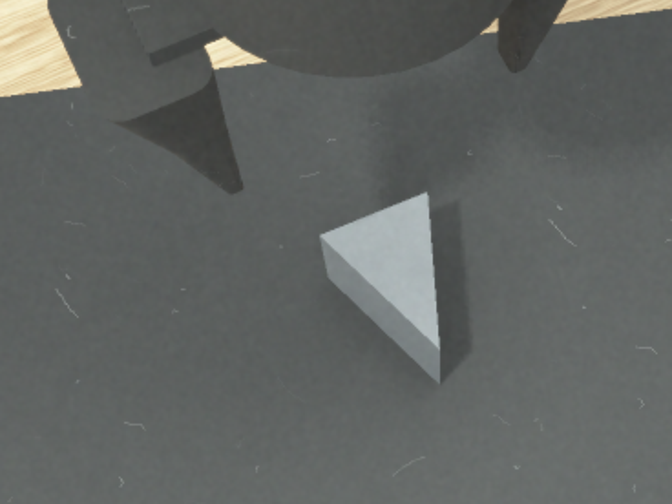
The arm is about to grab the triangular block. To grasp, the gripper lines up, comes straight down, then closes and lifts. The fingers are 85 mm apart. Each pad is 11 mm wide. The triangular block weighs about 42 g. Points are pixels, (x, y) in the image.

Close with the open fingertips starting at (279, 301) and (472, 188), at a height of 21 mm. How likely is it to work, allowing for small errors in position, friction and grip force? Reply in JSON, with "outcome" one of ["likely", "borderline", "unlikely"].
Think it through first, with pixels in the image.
Way in: clear.
The fingers overlap it by 16 mm from their tips.
Width at the pads: 41 mm
Once gripped, the pads press on it about 5° from head-on.
Weight: about 42 g
Center of mass: (397, 278), 17 mm horizontally from the middle of where it's gripped
The pads can hold that.
Answer: {"outcome": "likely"}
